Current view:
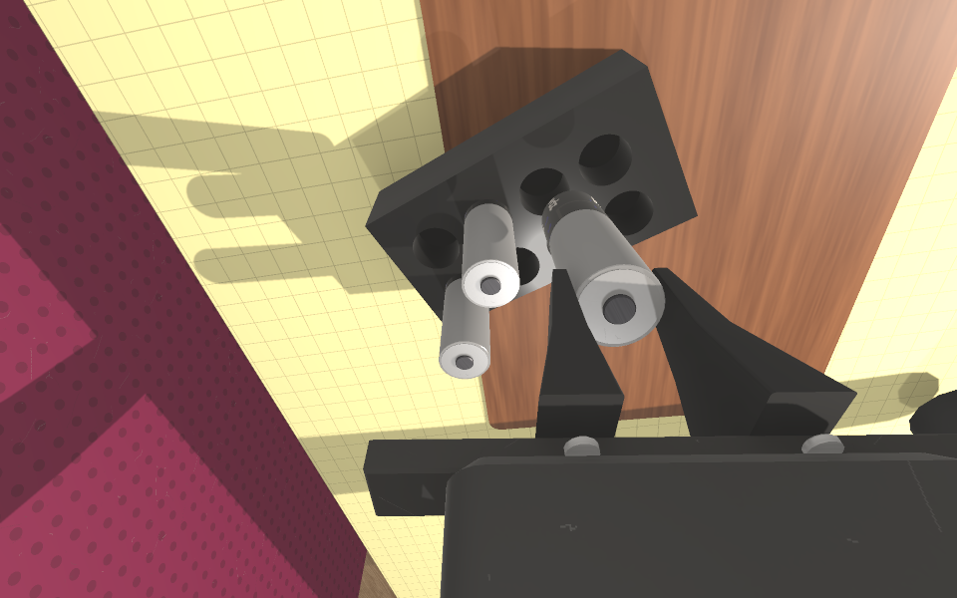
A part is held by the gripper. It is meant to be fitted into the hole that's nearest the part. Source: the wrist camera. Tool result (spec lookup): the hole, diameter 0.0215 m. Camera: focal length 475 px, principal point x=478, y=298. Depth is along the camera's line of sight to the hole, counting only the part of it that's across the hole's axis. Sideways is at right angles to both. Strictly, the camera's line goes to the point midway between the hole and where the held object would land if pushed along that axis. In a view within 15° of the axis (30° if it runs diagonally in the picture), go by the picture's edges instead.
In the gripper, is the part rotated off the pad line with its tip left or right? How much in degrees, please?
1° right
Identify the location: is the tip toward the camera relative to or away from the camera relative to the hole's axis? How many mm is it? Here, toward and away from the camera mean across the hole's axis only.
2.6 mm toward
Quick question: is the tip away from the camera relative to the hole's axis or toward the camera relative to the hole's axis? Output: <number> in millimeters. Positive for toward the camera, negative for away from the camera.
2.6
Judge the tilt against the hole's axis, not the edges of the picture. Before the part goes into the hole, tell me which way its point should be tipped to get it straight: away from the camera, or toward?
Toward
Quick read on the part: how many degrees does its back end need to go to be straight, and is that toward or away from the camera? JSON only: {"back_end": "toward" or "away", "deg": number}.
{"back_end": "away", "deg": 10}
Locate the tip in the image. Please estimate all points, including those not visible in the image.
x=570, y=219
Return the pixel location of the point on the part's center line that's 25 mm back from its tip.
x=583, y=242
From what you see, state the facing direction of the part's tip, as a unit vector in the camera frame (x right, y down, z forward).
[0.02, -0.44, 0.90]
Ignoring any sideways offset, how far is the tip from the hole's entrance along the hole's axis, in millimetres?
34.5 mm
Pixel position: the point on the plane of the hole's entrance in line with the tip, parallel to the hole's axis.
x=557, y=181
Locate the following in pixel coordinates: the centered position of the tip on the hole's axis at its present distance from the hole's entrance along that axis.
x=555, y=231
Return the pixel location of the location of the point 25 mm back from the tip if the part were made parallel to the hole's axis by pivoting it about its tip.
x=583, y=255
